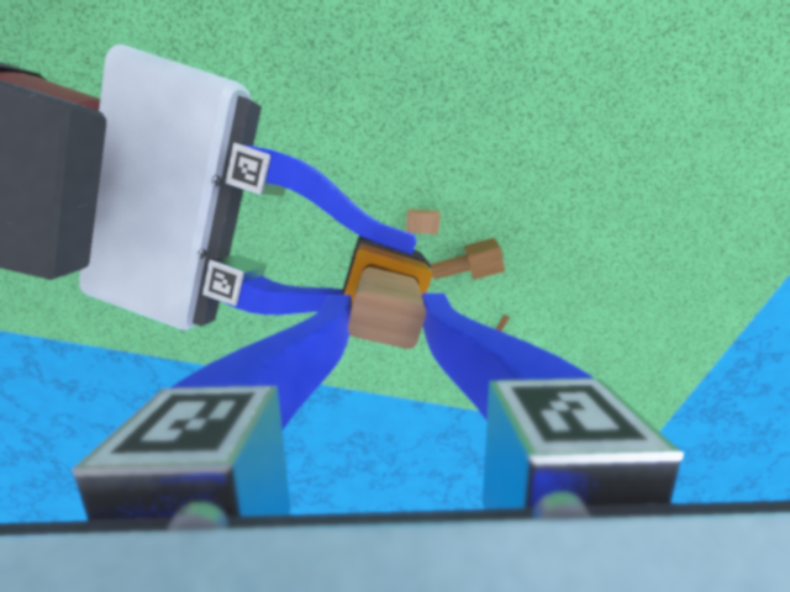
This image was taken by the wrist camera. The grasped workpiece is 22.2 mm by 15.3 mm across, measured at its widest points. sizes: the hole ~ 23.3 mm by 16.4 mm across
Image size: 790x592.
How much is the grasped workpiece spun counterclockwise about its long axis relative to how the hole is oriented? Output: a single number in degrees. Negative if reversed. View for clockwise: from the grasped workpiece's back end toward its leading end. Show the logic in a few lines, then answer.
Across its leading end, its midline runs from (359, 284) to (414, 297)
Matched to the hole, that would run from (360, 282) to (413, 299)
So it's rolled about 4° counterclockwise
Final answer: 4

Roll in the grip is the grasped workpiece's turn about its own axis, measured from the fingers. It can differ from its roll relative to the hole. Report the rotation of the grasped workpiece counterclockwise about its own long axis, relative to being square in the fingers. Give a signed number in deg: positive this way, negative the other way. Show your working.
Across its leading end, its midline runs from (359, 284) to (414, 297)
Square in the fingers, that would run from (358, 291) to (415, 290)
So it's rolled about 15° clockwise
Final answer: -15

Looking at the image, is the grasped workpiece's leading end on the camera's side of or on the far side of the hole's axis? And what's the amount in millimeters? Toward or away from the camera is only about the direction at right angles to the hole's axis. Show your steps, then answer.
Leading end at (387, 291), hole at (387, 288)
Gap along the axis ≈ 2.7 mm
Pushed straight in, it lands at (386, 289)
Its miss has a component of 0.3 px away from the camera
Scale that way ≈ 2.41 px/mm
Offset = 0.3 / 2.41 = 0.1 mm
Final answer: Far side, 0.1 mm

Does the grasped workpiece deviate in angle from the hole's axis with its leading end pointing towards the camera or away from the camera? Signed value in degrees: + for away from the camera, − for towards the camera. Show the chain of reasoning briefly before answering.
If it were straight, the grasped workpiece would be seen about 16° from end-on
It's seen about 16° from end-on
Its back end leans 16 - 16 = 0°
Final answer: 0

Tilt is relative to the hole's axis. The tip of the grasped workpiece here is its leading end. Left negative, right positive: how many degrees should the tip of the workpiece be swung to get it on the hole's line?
-2°

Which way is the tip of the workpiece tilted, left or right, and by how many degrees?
Right, 2 degrees
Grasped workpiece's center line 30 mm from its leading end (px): (386, 317)
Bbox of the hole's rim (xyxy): [353, 261, 421, 315]
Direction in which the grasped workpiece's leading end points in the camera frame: [-0.02, -0.26, 0.97]
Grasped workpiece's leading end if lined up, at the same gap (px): (387, 290)
